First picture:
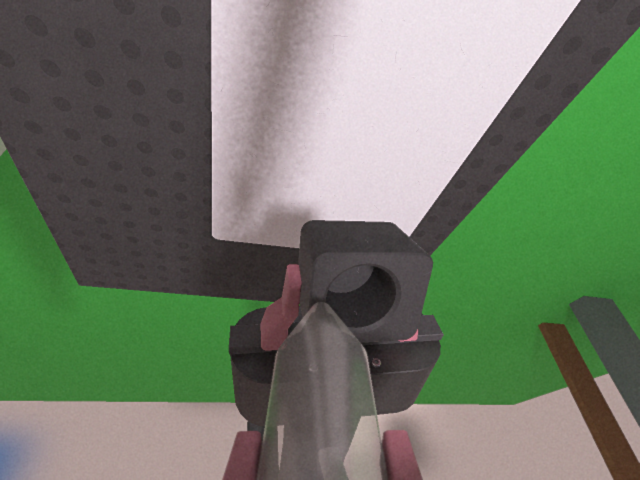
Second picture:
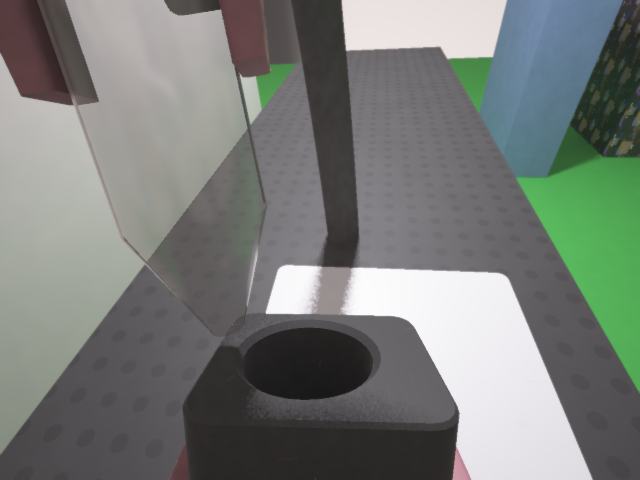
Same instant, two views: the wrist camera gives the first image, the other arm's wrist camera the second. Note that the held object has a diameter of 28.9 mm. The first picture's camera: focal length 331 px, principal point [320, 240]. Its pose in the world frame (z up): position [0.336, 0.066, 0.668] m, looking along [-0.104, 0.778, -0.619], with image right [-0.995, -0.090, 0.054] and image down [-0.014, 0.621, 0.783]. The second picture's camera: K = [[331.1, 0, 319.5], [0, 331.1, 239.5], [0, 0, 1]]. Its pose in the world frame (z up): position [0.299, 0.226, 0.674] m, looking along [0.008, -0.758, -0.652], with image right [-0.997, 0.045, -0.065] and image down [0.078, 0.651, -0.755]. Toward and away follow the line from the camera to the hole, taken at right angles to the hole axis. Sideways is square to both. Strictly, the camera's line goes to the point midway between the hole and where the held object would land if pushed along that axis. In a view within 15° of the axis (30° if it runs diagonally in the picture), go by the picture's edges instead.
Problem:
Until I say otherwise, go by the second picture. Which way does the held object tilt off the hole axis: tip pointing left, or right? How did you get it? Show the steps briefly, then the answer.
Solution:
Tip at [228, 327]
50 mm back along its center line: [164, 94]
If it were straight, that would be at [215, 94]
The difference has a component of 49.0 px left
At about 5.46 px/mm, that's 49.0 / 5.46 = 9.0 mm
Its rear end leans asin(9.0 / 50) = 10° that way, so its tip points right
So: right

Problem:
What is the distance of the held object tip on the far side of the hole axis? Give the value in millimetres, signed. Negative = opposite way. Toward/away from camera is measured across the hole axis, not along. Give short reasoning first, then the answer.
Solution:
The second picture: tip at [228, 327], hole at [308, 351]
The first picture: tip at [321, 309], hole at [362, 300]
Let g be the gap along the axis, d the offset away from the second picture's camera, and s the offset to the right in the second picture
s ≈ -18.0 mm
In the second picture it looks 5.3 mm out along the axis: 0.86 g + 0.5 d + 0.07 s = 5.3
In the first picture it looks -4.0 mm out along the axis: 0.61 g - 0.74 d + 0.27 s = -4.0
Solving: g = 5.6 mm, d = 3.5 mm
So: 3.5

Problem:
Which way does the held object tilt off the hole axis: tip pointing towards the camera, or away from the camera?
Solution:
away
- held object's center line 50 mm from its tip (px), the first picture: [322, 439]
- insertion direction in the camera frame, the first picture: [-0.18, -0.39, 0.91]
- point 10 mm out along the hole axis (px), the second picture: [308, 310]
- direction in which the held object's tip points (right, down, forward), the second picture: [0.16, 0.95, 0.28]
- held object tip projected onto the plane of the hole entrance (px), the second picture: [229, 350]
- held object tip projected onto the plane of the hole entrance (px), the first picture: [318, 301]

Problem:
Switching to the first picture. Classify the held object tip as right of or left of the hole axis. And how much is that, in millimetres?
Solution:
left, 16.6 mm
